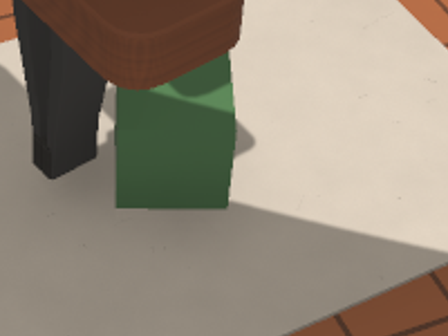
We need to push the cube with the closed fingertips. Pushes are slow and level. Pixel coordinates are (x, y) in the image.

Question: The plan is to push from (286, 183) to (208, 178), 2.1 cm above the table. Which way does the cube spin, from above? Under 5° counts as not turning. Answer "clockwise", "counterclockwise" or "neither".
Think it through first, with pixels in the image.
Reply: In the image, it goes mostly left.
The center of mass is at (172, 129). Projected to the push's height, it's at (171, 136).
The push's line passes below the center of mass.
Pushing left, below the center of mass, turns it clockwise.
Answer: clockwise
